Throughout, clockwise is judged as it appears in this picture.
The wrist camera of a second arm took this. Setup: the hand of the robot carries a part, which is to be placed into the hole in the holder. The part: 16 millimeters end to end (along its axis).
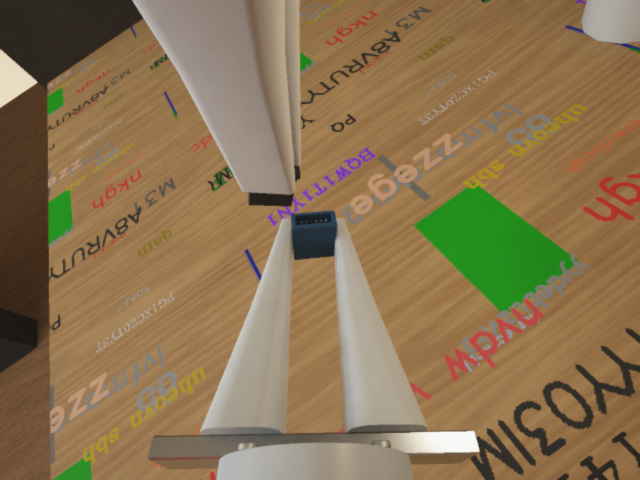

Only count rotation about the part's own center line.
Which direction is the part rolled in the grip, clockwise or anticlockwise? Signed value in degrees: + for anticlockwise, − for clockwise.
14
